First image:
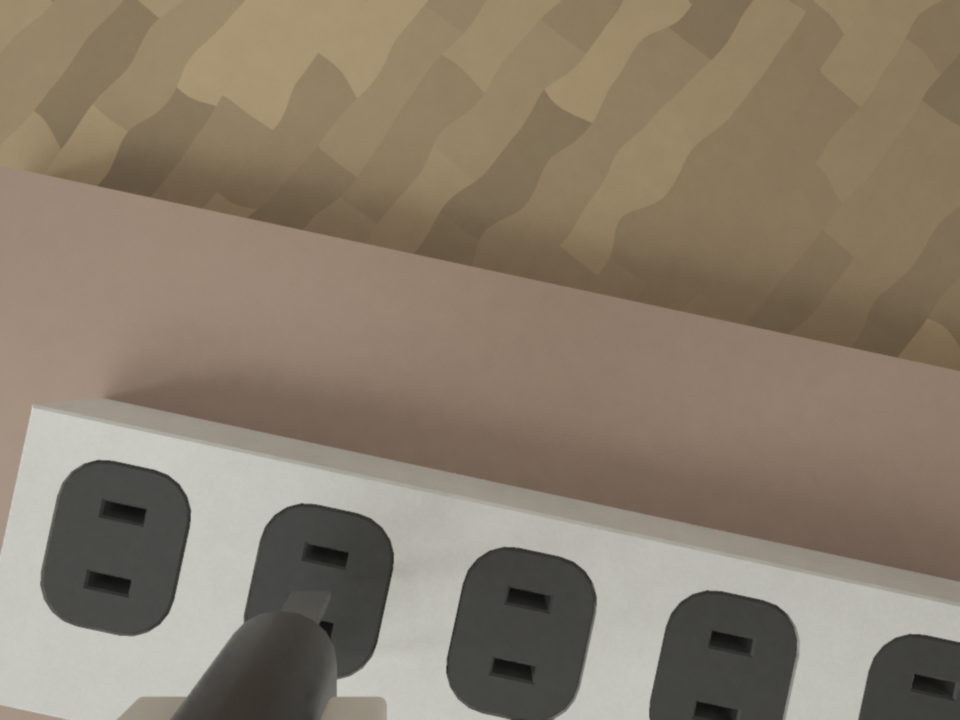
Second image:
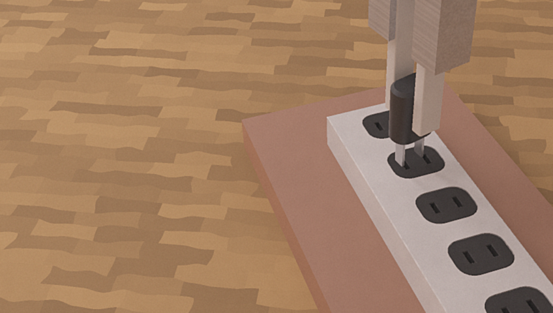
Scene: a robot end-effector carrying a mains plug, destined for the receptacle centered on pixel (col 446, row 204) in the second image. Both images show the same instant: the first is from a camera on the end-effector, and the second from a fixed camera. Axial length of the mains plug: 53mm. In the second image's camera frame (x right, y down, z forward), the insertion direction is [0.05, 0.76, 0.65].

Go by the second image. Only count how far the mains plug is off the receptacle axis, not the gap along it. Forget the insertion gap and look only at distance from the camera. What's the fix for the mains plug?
Move it toward the camera.
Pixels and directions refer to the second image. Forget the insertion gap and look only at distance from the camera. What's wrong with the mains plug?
Too far from the camera.
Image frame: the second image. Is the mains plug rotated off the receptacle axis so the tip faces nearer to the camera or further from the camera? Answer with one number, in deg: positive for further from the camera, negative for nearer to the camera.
4
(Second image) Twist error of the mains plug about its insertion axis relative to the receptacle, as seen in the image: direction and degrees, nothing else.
counterclockwise 12°
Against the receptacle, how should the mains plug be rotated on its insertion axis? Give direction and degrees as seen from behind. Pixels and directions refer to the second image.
Clockwise 12°
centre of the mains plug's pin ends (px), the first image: [312, 631]
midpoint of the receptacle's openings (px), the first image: [521, 635]
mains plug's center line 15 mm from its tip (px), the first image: [289, 679]
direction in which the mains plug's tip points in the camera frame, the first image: [-0.04, -0.05, 1.00]
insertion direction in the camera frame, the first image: [0.00, 0.00, 1.00]
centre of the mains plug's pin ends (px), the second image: [409, 158]
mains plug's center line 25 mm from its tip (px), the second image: [411, 124]
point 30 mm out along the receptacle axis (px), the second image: [451, 160]
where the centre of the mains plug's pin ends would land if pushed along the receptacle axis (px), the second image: [408, 165]
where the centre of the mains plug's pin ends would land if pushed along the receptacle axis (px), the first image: [319, 620]
